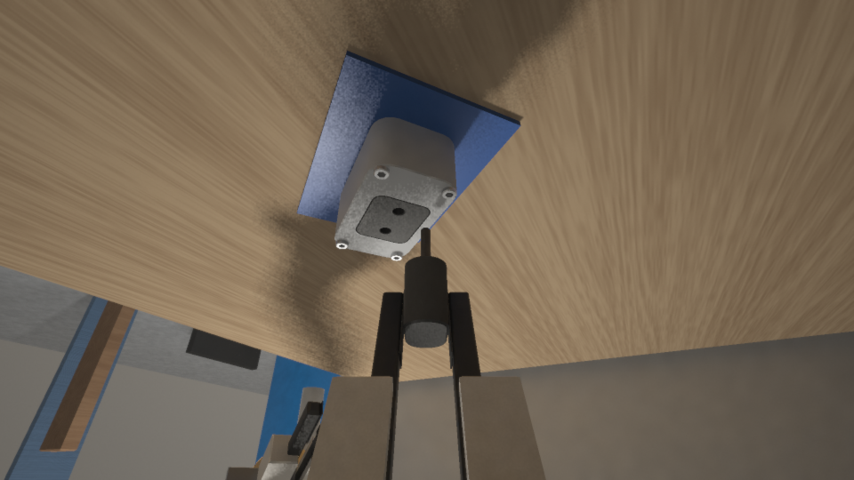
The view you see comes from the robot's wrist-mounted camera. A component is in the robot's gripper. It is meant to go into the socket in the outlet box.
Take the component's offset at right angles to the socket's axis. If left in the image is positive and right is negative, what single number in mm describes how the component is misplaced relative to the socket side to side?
-17 mm
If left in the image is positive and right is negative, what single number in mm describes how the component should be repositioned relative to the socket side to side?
+17 mm
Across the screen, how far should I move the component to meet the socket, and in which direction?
17 mm to the left
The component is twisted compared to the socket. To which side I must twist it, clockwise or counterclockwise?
Clockwise
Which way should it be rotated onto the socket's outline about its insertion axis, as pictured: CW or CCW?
CW
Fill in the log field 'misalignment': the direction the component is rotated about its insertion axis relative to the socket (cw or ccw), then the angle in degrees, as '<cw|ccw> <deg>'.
ccw 25
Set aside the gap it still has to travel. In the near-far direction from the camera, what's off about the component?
It's too near the camera.
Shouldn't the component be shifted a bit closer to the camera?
No
